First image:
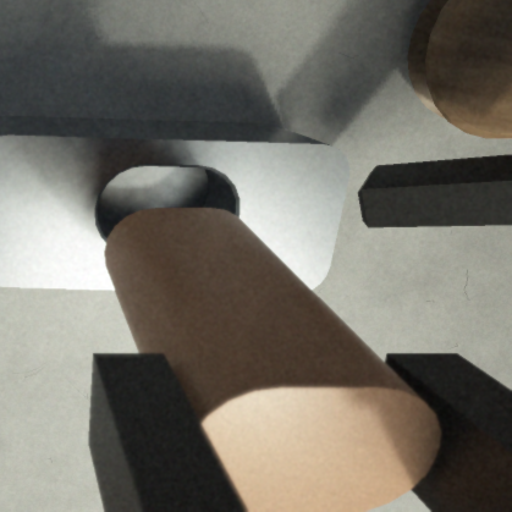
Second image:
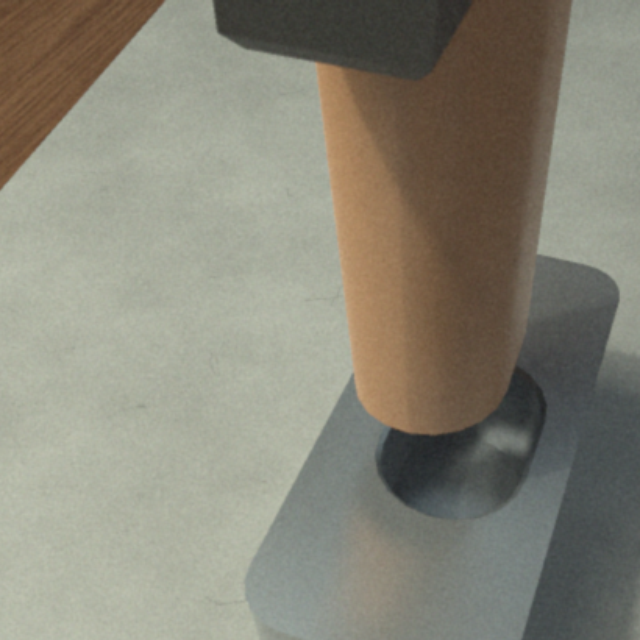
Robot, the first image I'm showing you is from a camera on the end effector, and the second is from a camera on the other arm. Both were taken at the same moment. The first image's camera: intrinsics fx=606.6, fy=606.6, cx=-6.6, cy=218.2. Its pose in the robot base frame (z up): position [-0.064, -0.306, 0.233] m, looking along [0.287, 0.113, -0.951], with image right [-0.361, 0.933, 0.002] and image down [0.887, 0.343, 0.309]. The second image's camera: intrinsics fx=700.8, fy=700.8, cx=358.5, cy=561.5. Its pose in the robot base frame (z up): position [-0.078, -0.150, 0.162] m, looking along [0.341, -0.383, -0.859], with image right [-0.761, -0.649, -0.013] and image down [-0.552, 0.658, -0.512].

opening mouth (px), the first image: (167, 212)
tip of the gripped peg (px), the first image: (177, 252)
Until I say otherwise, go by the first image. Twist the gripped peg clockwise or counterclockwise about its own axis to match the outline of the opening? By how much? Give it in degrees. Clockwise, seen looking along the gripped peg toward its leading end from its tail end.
2 deg clockwise
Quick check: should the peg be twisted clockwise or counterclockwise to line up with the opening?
clockwise
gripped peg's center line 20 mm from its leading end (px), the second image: (444, 249)
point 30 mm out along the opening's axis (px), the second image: (483, 307)
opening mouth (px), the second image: (462, 429)
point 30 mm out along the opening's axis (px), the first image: (198, 246)
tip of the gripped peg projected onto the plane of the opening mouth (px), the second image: (434, 416)
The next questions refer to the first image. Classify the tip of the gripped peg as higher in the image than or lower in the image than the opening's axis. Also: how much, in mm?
6.3 mm lower
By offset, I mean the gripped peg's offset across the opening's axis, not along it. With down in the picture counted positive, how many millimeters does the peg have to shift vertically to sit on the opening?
-6.3 mm
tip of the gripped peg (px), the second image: (442, 348)
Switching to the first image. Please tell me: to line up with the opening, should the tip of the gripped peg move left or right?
right
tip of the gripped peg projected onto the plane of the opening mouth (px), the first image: (160, 231)
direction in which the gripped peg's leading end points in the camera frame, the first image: [-0.01, -0.38, 0.92]
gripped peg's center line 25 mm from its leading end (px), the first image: (206, 296)
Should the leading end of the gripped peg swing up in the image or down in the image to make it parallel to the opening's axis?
down
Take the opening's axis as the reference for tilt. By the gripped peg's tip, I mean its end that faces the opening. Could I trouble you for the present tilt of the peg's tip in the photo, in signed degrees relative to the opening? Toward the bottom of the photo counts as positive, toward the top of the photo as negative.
-4°
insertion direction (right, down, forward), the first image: [0.00, -0.31, 0.95]
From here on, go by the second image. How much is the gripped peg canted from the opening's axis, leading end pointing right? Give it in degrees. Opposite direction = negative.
4
